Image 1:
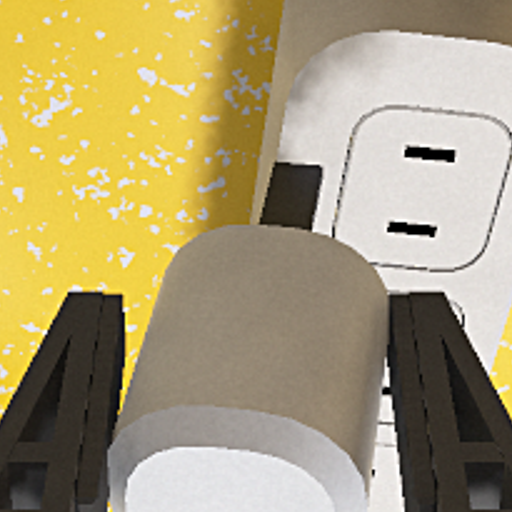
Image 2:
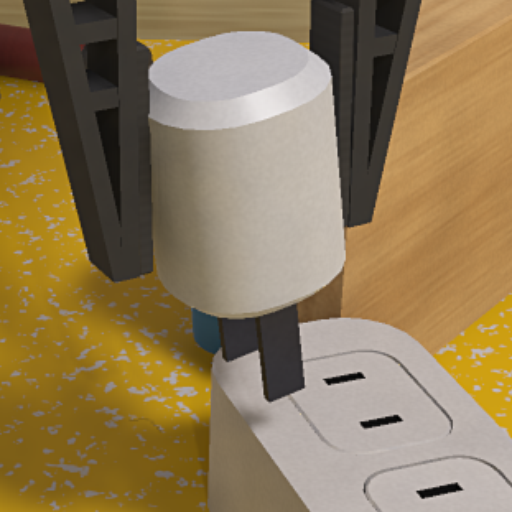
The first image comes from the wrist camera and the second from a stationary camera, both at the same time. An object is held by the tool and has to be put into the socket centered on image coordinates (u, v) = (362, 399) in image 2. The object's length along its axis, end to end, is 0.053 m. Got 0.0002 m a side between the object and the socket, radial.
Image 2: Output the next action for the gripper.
Swing the object's rear end 7° right and 4° farther from the camera, pivoting on its tip. Roll it 7° clockwise, as seen from its rear end. Shift the object 15.5 mm right and 6.7 mm farther from the camera. Then slide it straight in.
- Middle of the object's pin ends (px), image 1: [298, 207]
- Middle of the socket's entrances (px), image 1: [420, 192]
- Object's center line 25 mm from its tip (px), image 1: [270, 334]
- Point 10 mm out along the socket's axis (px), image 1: [426, 238]
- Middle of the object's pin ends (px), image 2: [263, 374]
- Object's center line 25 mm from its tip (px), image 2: [247, 238]
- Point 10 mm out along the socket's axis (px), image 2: [366, 346]
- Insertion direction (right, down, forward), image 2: [0.03, 0.89, 0.46]
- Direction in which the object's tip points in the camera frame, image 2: [0.17, 0.86, 0.49]
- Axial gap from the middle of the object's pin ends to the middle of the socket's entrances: 7.6 mm
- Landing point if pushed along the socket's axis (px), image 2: [261, 415]
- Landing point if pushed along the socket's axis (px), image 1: [297, 172]
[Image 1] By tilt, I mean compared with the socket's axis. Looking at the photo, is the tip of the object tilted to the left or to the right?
To the right.
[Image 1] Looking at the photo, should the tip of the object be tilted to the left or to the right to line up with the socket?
To the left.
